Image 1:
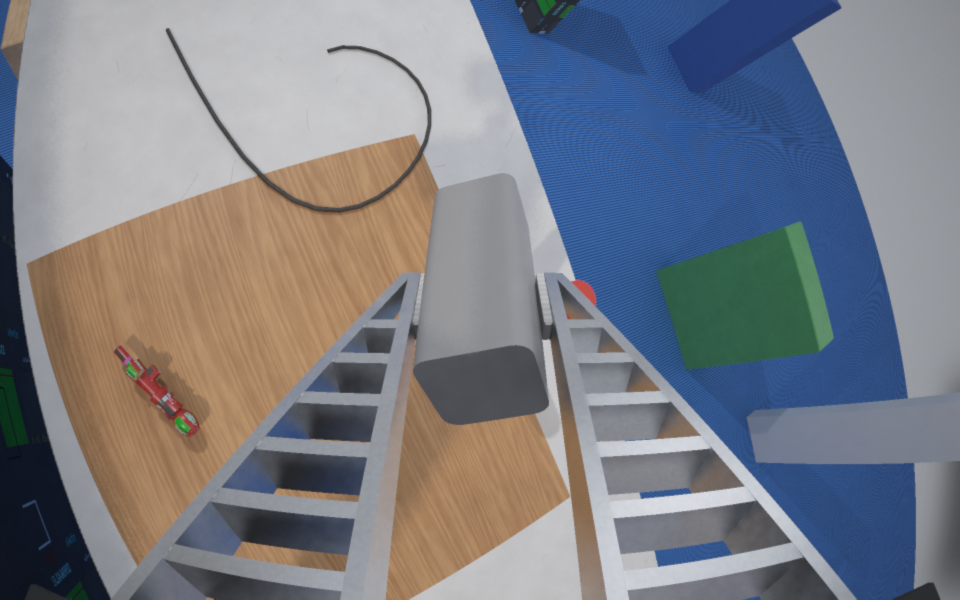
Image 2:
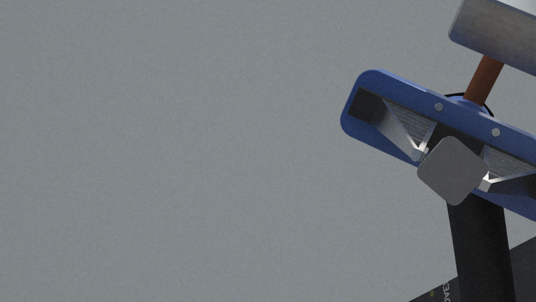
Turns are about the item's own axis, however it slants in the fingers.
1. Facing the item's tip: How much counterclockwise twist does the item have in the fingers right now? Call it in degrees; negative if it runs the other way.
-16
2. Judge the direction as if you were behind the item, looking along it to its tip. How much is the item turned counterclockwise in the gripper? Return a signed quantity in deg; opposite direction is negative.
16
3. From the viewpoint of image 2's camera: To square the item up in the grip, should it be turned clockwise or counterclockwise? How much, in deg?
Counterclockwise, 16°
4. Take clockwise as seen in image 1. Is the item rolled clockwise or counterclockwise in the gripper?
Counterclockwise
